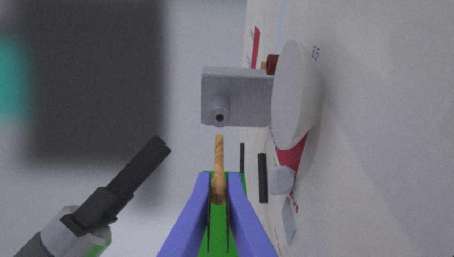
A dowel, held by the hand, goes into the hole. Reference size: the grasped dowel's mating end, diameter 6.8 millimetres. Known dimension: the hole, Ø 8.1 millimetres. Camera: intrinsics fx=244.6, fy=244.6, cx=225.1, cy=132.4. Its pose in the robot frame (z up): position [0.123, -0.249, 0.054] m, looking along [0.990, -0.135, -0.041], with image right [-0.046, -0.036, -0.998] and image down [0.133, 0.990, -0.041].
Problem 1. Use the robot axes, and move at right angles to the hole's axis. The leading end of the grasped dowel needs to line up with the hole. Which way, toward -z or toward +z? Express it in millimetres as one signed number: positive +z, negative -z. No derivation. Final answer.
-0.2

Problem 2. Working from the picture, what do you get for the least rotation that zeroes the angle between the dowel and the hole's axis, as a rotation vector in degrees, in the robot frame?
[0, 0, 0]

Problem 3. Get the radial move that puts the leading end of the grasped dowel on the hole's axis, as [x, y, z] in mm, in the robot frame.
[-1.3, -1.9, -0.2]

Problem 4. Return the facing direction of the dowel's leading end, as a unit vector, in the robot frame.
[0.82, -0.57, 0.00]

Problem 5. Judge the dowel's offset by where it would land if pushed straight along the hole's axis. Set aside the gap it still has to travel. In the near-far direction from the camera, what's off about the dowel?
It's too far from the camera.

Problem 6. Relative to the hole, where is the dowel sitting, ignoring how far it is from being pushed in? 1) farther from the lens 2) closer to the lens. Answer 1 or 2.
1
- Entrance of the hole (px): x=219, y=117
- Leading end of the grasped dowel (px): x=219, y=137
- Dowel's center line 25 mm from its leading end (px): x=219, y=152
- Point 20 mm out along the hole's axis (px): x=219, y=126
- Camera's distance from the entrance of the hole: 23.9 cm
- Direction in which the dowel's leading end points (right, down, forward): [-0.02, -0.46, 0.89]
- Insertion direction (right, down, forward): [-0.02, -0.46, 0.89]
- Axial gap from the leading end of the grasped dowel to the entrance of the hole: 35.9 mm
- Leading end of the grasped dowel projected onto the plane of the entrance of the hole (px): x=219, y=119
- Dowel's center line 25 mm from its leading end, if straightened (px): x=219, y=152
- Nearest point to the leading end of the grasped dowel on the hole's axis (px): x=219, y=134
